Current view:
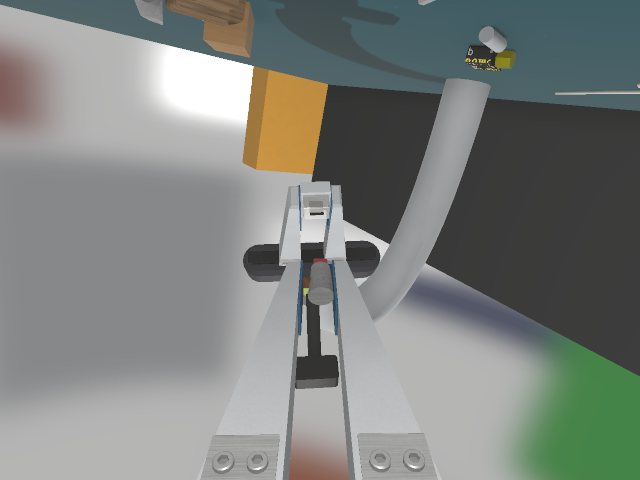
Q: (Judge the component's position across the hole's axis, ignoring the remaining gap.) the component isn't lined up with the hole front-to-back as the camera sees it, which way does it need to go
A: forward, toward the camera
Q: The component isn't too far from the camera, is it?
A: Yes, it is.
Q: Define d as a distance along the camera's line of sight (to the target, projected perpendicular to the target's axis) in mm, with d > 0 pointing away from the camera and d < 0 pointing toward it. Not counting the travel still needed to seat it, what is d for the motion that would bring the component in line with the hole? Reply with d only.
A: -1.7
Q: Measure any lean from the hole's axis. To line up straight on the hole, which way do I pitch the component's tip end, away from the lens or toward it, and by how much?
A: Toward the lens, 23°
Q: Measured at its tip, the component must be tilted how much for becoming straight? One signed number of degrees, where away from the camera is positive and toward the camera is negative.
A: -23°
